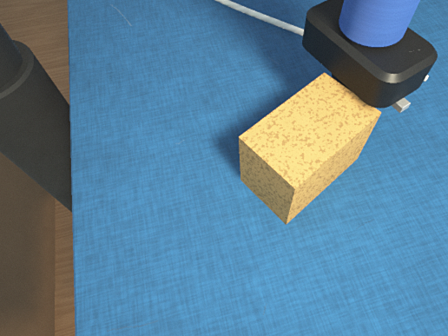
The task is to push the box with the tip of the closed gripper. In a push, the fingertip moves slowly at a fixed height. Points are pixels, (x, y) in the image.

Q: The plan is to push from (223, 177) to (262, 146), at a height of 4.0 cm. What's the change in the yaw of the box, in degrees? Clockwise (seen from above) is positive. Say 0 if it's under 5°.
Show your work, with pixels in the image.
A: In the image, it goes mostly right.
The center of mass is at (304, 149). Projected to the push's height, it's at (306, 142).
The push's line passes above the center of mass.
Pushing right, above the center of mass, turns it clockwise.
Answer: 11
